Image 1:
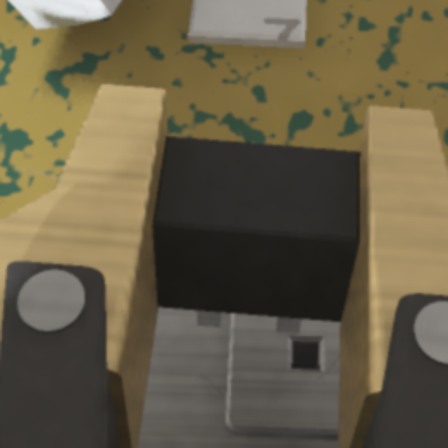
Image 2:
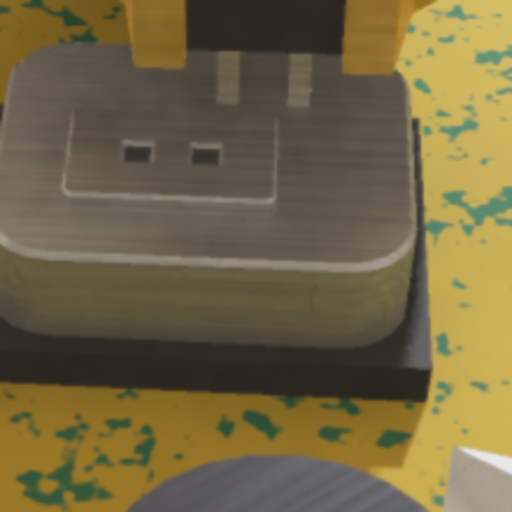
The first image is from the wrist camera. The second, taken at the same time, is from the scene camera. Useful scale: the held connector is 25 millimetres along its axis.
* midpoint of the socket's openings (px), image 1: (342, 355)
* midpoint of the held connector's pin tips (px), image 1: (249, 318)
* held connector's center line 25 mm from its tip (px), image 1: (259, 185)
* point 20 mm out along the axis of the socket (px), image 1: (359, 275)
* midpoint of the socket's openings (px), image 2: (171, 152)
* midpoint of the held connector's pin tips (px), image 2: (263, 98)
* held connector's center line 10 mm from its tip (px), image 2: (265, 26)
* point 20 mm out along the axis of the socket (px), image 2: (176, 5)
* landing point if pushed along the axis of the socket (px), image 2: (259, 157)
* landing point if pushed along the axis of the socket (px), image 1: (248, 348)

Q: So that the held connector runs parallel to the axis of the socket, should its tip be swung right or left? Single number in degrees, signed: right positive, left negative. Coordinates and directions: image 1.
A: 2

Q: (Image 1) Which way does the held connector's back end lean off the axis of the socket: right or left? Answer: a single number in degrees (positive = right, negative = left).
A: 2

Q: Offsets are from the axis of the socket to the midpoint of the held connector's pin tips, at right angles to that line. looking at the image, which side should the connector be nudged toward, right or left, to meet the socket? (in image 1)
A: right

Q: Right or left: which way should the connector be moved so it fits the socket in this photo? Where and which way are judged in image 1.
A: right

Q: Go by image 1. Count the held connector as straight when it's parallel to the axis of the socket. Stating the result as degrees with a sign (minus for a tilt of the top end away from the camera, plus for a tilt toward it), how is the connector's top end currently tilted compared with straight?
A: -3°
